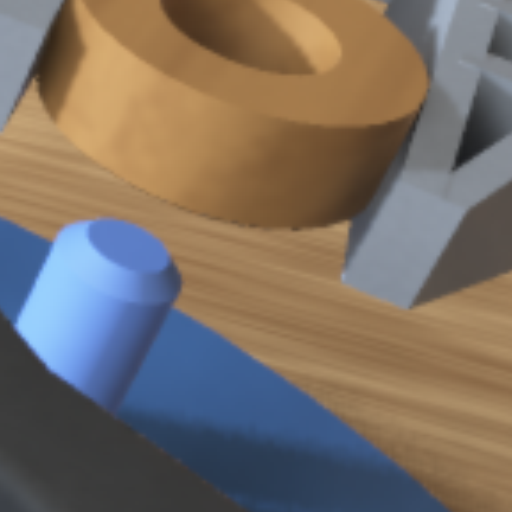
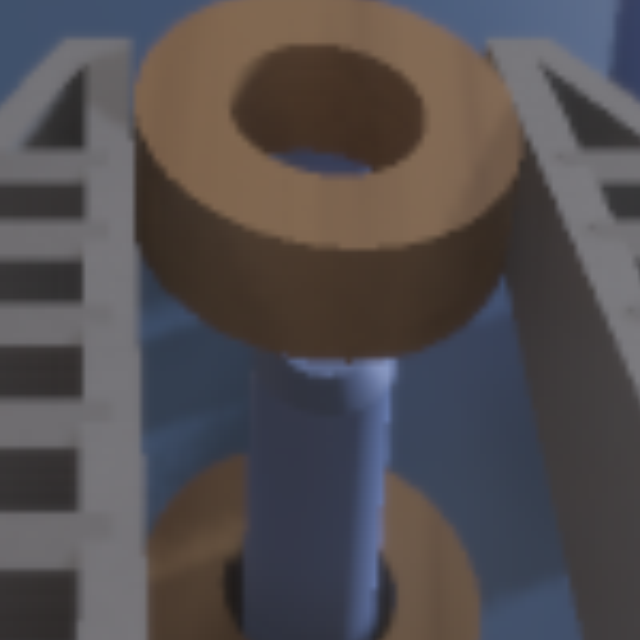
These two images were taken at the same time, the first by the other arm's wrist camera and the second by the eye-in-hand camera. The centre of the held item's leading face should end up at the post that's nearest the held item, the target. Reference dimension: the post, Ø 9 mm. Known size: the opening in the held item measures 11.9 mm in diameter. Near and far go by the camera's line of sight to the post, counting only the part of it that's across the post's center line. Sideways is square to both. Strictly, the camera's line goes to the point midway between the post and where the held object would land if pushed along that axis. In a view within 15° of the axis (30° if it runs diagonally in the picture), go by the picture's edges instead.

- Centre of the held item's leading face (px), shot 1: (203, 128)
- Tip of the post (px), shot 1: (127, 245)
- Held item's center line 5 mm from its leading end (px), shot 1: (230, 67)
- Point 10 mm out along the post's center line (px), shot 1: (183, 132)
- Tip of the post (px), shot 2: (323, 339)
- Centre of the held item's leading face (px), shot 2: (315, 217)
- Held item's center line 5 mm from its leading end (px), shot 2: (322, 152)
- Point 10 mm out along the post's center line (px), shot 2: (330, 216)
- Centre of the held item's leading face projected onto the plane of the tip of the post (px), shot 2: (308, 348)
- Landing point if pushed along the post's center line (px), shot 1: (143, 246)
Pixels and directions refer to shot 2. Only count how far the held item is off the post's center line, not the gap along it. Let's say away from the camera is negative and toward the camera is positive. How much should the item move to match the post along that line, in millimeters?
-0.9 mm
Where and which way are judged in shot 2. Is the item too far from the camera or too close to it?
Too close to the camera, by 0.9 mm.
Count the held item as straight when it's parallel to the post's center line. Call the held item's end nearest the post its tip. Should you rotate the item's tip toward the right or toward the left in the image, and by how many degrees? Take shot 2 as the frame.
Toward the right, 2°
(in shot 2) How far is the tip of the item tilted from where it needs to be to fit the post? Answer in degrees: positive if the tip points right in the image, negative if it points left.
-2°
